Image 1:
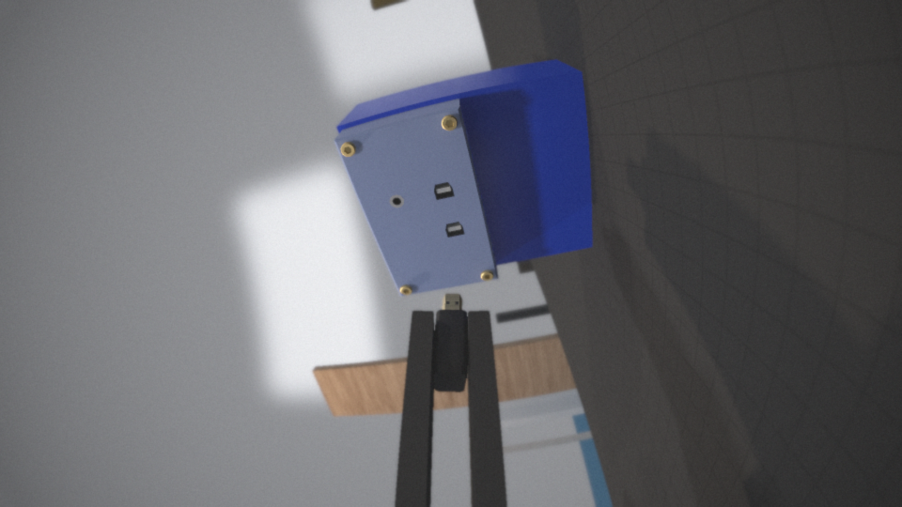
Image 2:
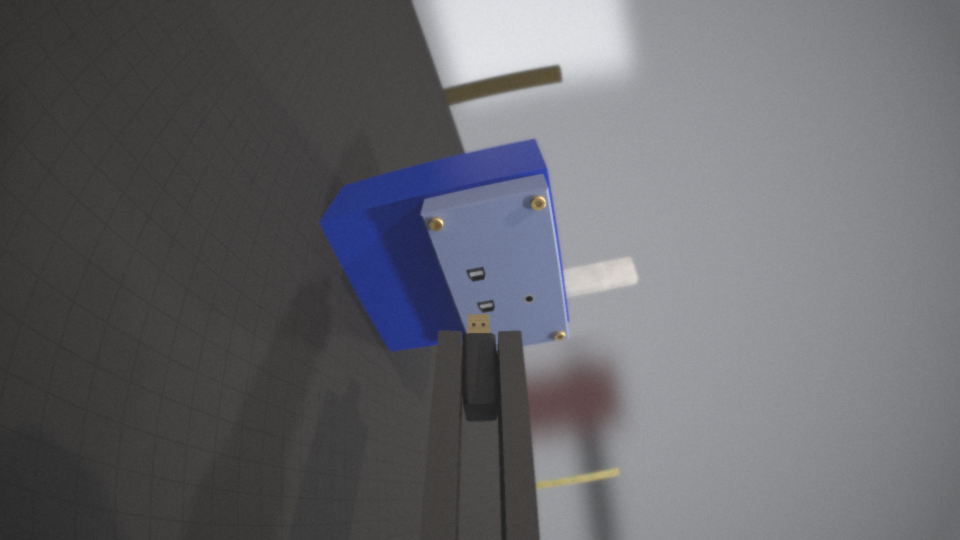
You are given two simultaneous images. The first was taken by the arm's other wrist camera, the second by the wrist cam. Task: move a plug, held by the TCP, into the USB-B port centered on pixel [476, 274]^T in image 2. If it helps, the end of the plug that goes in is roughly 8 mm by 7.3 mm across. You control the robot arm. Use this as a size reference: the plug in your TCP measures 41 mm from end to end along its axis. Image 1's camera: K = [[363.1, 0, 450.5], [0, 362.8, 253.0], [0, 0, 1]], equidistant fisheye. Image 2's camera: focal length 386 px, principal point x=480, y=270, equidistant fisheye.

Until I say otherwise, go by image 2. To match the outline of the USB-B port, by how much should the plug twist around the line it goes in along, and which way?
Anticlockwise, 14°.
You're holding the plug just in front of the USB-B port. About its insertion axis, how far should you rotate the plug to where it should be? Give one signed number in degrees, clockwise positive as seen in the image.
-14°
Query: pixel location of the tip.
x=478, y=320
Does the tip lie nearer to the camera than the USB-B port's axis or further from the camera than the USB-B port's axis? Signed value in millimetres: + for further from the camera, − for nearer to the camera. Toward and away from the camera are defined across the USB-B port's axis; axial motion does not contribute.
-8.3
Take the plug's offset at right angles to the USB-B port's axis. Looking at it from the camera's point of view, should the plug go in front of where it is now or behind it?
behind
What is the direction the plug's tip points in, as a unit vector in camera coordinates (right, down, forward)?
[-0.03, -0.63, 0.78]
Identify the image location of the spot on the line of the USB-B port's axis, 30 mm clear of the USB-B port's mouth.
x=475, y=319
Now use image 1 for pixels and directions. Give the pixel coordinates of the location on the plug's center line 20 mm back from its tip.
x=451, y=336
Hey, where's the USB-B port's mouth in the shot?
x=454, y=229
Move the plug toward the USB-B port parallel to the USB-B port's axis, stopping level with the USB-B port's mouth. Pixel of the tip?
x=452, y=243
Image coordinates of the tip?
x=452, y=299
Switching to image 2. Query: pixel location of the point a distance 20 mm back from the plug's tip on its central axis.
x=479, y=361
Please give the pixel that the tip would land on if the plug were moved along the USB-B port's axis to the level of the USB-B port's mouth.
x=478, y=260
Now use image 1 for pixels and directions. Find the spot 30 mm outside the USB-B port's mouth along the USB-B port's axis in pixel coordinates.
x=455, y=269
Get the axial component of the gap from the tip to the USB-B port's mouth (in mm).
39.1
